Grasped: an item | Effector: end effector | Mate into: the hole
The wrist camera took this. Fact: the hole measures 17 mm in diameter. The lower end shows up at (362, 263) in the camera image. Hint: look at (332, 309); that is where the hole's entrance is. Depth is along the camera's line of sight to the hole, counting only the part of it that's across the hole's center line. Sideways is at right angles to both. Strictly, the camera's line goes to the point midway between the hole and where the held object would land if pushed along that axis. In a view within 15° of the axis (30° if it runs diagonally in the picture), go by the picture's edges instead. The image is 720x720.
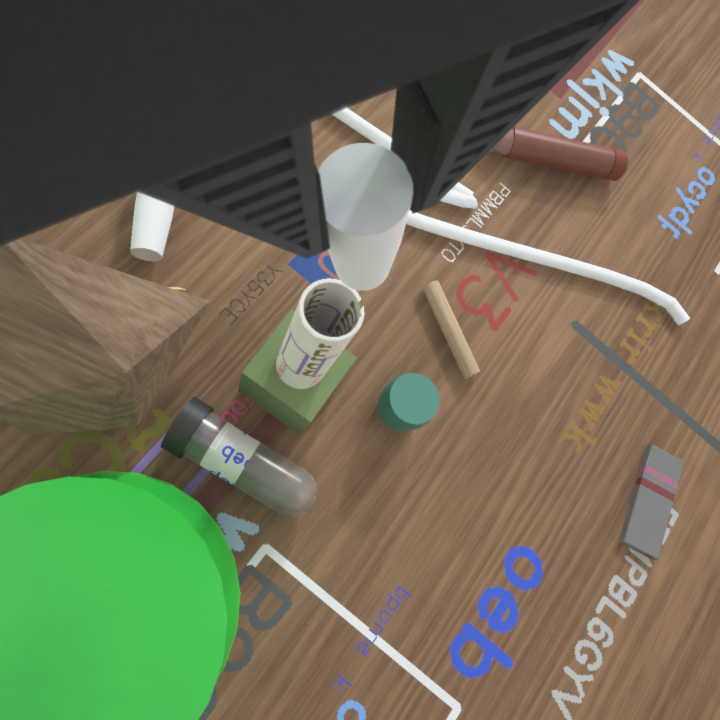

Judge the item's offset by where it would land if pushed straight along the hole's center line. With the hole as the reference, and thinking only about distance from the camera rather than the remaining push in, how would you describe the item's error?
Closer to the camera than the target

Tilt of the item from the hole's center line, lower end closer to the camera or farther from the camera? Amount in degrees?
Farther, 11°

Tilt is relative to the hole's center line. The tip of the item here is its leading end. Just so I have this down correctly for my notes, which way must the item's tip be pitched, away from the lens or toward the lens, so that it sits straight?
Toward

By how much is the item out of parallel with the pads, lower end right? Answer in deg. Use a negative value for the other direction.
0

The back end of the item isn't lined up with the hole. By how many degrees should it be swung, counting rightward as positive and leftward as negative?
+9°
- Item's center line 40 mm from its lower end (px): (363, 189)
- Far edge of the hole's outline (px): (345, 286)
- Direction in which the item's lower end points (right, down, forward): [0.00, 0.16, 0.99]
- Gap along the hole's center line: 35.9 mm
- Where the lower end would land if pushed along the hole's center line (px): (333, 313)
